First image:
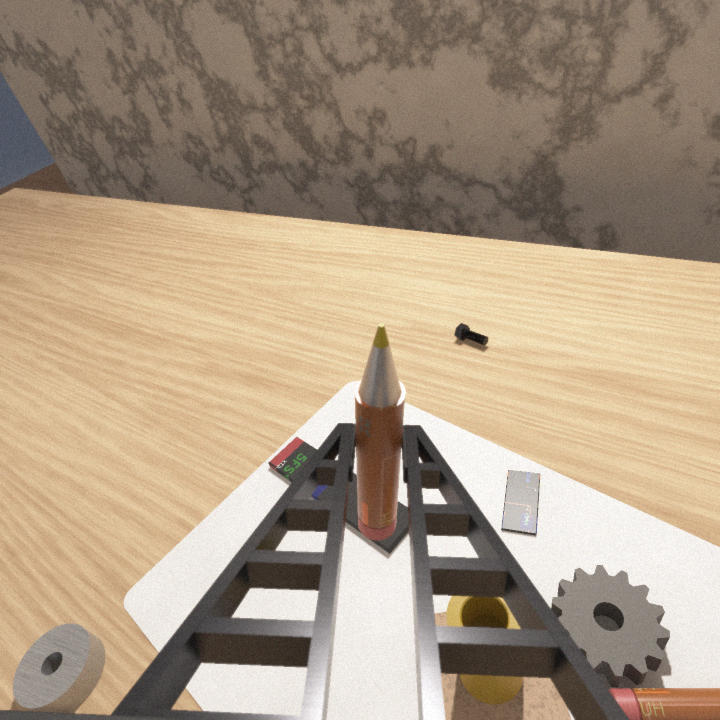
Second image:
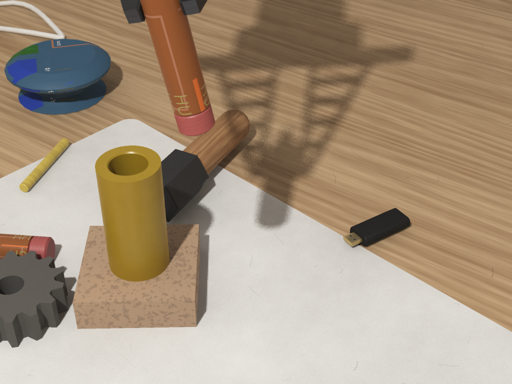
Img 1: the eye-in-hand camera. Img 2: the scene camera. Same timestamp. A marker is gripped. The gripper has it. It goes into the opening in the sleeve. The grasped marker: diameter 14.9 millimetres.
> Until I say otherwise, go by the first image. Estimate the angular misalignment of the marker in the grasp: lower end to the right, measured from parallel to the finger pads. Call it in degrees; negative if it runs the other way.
0
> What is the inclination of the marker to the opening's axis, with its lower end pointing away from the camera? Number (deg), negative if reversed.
2
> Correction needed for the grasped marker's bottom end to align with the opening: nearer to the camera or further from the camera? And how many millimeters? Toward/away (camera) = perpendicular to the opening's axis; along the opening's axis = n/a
Nearer, 29 mm
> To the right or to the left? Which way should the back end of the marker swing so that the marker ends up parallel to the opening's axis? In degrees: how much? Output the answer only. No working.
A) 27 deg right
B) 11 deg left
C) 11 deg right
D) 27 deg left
B
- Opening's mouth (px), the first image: (484, 617)
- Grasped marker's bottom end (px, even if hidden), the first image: (377, 524)
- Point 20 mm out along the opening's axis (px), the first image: (481, 594)
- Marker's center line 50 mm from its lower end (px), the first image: (378, 443)
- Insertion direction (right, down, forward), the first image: [0.21, 0.73, 0.65]
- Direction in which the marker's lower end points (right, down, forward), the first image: [0.01, 0.73, 0.68]
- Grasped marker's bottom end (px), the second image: (197, 127)
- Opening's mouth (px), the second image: (128, 163)
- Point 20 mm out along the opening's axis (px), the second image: (123, 125)
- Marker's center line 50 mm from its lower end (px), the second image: (164, 10)
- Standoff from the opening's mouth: 35 mm
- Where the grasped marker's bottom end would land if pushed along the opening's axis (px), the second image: (201, 198)
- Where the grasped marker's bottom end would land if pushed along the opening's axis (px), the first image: (392, 566)
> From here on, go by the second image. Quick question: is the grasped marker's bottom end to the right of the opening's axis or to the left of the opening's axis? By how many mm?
Right, 30 mm
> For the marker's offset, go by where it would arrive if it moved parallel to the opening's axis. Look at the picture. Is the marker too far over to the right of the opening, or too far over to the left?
right
